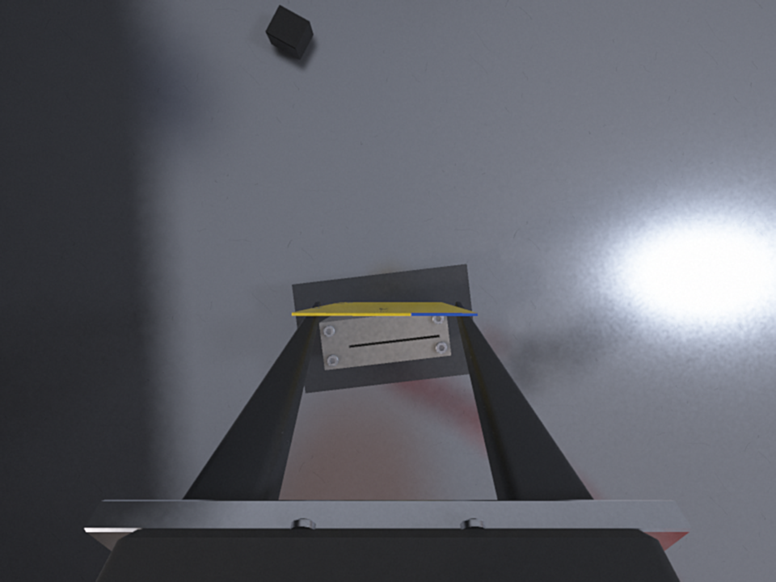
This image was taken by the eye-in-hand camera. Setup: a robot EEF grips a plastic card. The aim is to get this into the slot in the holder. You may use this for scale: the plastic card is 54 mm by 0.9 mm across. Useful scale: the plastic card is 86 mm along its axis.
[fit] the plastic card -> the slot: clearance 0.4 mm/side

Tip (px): [390, 303]
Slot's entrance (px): [394, 341]
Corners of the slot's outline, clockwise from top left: [349, 345], [438, 334], [438, 337], [350, 347]
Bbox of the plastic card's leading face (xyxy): [342, 302, 439, 304]
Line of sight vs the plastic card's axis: 3 degrees
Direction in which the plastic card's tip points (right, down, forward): [0.03, 0.00, 1.00]
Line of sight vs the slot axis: 10 degrees
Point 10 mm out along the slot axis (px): [394, 344]
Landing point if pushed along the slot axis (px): [390, 300]
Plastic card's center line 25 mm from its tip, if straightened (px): [391, 306]
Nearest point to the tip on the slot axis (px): [395, 348]
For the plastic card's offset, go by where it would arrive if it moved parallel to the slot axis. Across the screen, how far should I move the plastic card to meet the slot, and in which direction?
2.3 mm to the right
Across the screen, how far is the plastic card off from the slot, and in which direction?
2.3 mm to the left
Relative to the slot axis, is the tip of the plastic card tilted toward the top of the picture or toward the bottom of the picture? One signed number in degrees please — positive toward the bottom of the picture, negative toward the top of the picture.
+1
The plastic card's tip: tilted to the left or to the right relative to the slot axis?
Right
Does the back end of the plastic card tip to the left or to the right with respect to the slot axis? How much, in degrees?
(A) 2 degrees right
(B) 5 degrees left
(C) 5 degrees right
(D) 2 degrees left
D
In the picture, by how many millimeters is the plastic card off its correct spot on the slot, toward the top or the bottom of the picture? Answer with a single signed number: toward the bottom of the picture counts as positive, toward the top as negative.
-24.2 mm
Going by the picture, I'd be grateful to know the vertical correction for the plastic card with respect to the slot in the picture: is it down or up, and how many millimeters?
Down, 24.2 mm
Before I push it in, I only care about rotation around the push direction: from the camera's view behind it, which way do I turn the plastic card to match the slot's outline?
Counterclockwise
